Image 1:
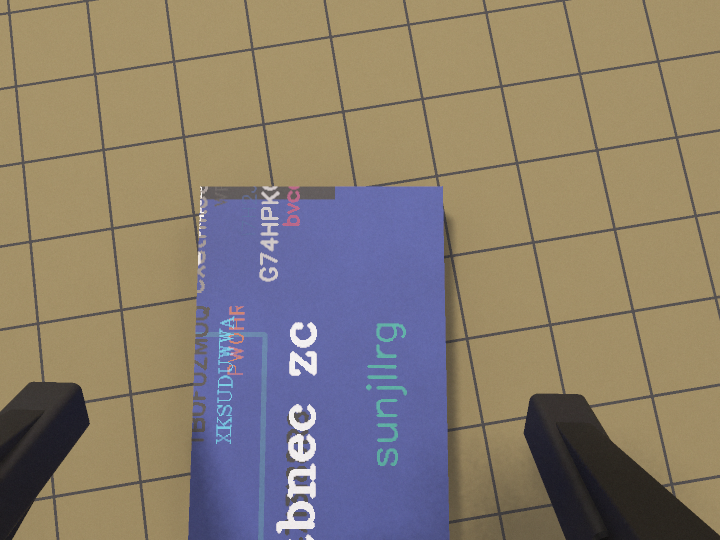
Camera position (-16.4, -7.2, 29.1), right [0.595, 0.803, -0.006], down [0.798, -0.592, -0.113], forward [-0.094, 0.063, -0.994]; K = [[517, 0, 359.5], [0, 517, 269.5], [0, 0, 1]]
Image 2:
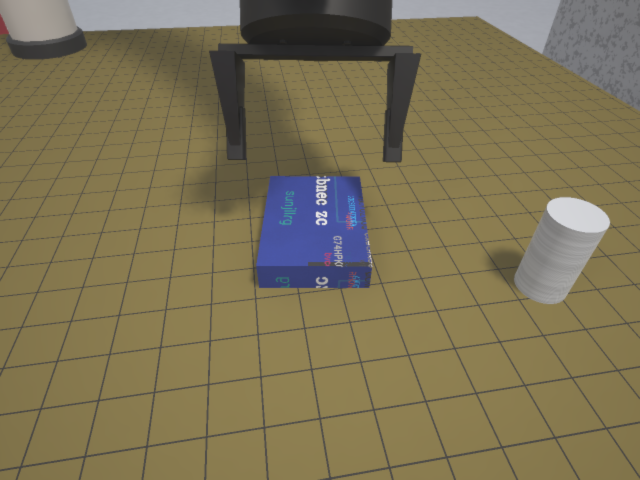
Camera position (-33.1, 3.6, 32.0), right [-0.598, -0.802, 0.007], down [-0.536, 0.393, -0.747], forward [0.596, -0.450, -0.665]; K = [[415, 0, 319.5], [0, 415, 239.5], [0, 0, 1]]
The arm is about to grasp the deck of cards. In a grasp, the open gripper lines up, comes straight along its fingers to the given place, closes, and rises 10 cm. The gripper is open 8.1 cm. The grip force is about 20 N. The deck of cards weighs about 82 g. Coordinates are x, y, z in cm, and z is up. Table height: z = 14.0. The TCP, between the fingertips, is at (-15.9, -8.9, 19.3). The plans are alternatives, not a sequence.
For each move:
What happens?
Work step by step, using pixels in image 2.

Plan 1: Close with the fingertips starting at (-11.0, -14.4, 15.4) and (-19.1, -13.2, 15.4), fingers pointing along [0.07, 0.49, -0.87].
Open fingertips: (334, 156) and (396, 213)
Their height above the table: 1.4 cm
Way in: clear.
The fingers overlap it by 0.2 cm from their tips.
They only catch its edge, so the first finger pushes it aside.
Answer: A finger catches its edge, and pushes it aside.

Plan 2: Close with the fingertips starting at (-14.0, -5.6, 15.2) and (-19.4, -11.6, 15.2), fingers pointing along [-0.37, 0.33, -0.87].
Open fingertips: (255, 220) and (381, 227)
Their height above the table: 1.2 cm
Way in: clear.
The fingers overlap it by 0.8 cm from their tips.
Width at the pads: 6.4 cm
Once gripped, the pads press on it about 5° from head-on.
Weight: about 82 g
Center of mass: (314, 226)
The pads can hold that.
Answer: It's held firmly, and lifts cleanly.

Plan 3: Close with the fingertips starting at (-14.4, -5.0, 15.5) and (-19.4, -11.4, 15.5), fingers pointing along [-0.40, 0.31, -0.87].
Open fingertips: (250, 223) and (379, 225)
Their height above the table: 1.5 cm
Way in: clear.
The fingers overlap it by 0.6 cm from their tips.
Width at the pads: 6.3 cm
Once gripped, the pads press on it head-on.
Weight: about 82 g
Center of mass: (314, 226)
The pads can hold that.
Answer: It's held firmly, and lifts cleanly.

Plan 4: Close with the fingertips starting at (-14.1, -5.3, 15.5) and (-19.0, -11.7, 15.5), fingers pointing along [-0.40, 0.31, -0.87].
Open fingertips: (251, 219) and (379, 221)
Their height above the table: 1.5 cm
Way in: clear.
The fingers overlap it by 0.5 cm from their tips.
Width at the pads: 6.3 cm
Once gripped, the pads press on it head-on.
Weight: about 82 g
Center of mass: (314, 226)
The pads can hold that.
Answer: It's held firmly, and lifts cleanly.
